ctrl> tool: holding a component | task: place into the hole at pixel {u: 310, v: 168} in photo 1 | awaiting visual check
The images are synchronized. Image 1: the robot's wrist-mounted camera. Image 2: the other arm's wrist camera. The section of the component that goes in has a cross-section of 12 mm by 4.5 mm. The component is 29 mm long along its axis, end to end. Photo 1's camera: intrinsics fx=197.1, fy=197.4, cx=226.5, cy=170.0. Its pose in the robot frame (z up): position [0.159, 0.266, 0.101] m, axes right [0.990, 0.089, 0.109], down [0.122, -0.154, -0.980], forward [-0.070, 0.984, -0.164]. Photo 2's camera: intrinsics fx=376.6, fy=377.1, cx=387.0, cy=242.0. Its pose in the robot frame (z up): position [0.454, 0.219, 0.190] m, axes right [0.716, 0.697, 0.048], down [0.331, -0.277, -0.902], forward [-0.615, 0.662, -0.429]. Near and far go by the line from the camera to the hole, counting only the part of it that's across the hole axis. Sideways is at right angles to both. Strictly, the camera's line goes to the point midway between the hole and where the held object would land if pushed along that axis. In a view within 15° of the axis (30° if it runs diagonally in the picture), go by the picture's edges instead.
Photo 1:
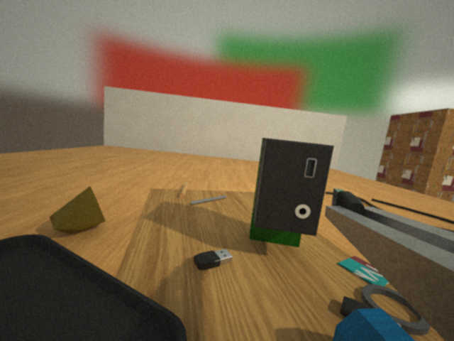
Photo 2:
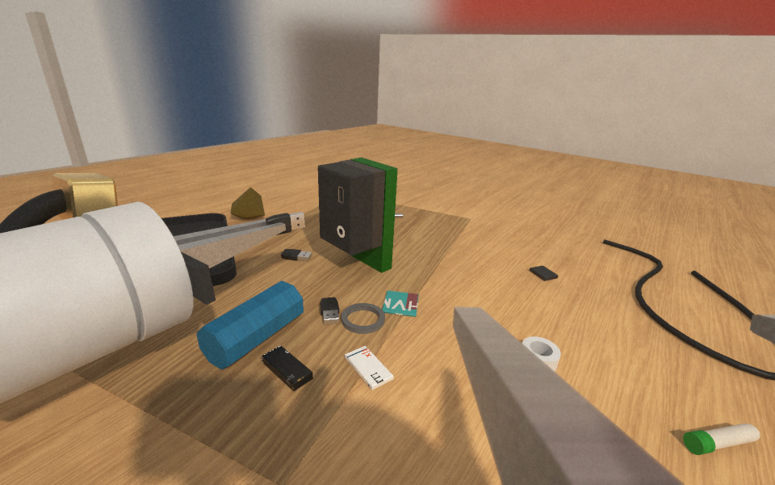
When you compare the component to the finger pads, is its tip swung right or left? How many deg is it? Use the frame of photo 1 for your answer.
17° right

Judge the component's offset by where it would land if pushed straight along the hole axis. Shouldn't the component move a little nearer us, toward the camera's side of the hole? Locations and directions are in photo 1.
Yes

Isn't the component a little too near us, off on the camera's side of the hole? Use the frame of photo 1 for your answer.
No

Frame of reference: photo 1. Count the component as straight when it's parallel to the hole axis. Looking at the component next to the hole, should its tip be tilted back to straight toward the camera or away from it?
Its tip should be tilted back toward the camera.

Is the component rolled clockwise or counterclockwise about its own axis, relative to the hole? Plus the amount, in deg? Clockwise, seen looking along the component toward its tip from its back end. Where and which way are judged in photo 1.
4° counterclockwise
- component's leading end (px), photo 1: [336, 199]
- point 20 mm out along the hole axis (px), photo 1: [319, 172]
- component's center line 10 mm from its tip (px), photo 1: [341, 204]
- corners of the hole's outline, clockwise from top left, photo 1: [308, 159], [315, 160], [312, 176], [305, 175]
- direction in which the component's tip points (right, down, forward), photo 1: [0.27, -0.14, 0.95]
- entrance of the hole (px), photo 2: [340, 195]
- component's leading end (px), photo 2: [303, 219]
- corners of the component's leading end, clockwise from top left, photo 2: [301, 211], [304, 213], [305, 227], [303, 225]
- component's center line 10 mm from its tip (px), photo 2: [291, 221]
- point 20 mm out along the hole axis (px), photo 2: [321, 199]
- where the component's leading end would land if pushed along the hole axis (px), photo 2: [343, 208]
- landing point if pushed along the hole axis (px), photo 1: [313, 183]
